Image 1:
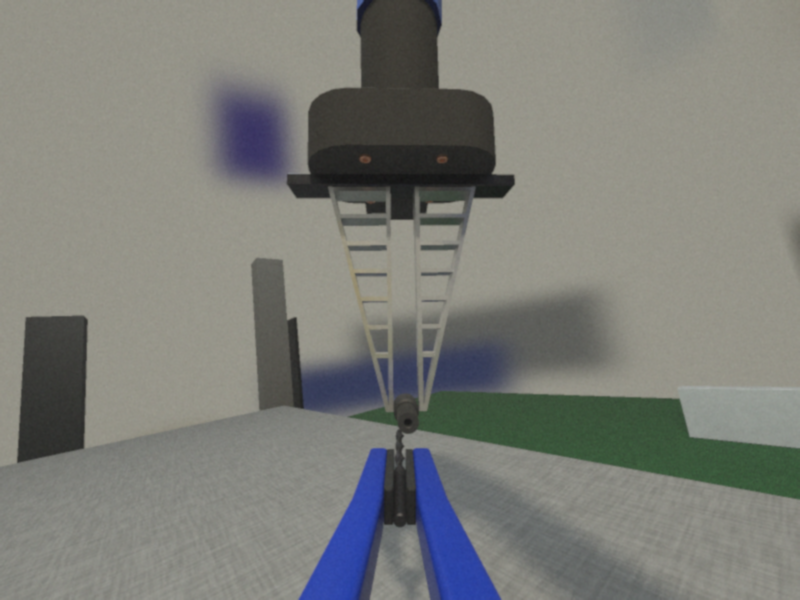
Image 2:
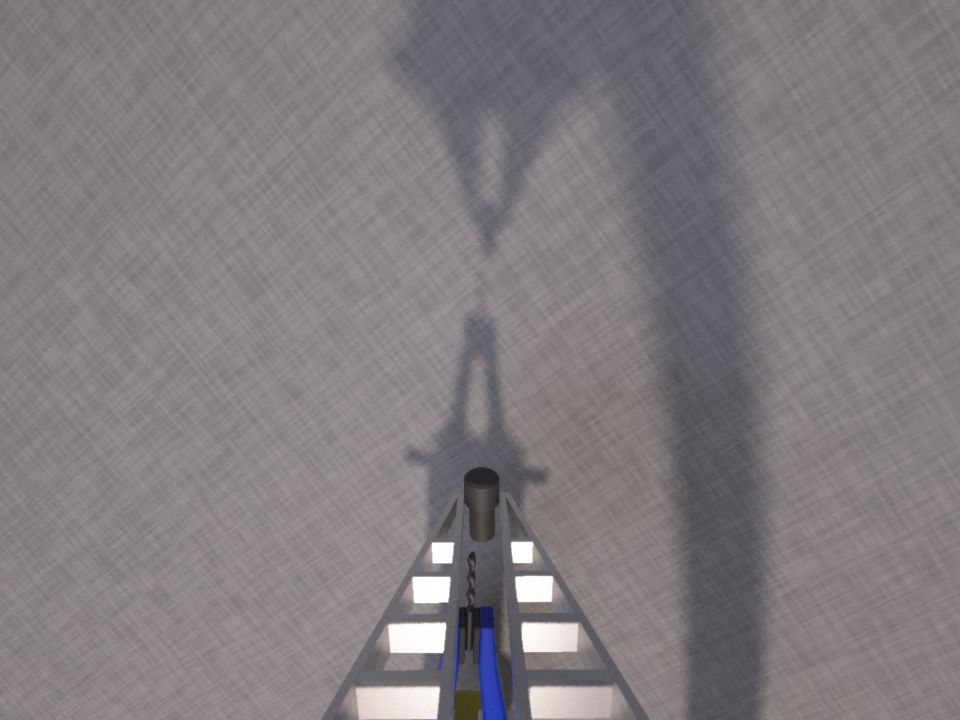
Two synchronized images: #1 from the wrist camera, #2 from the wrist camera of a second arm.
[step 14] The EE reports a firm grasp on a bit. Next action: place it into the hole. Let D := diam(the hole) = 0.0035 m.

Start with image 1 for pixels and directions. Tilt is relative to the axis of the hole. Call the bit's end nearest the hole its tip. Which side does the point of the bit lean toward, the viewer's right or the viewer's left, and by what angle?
The viewer's right, 2°
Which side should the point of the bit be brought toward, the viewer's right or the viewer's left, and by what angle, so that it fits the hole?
The viewer's left, 2°
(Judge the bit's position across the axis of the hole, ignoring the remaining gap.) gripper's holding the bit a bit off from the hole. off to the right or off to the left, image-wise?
to the left
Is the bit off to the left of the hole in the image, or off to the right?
It's off to the left.
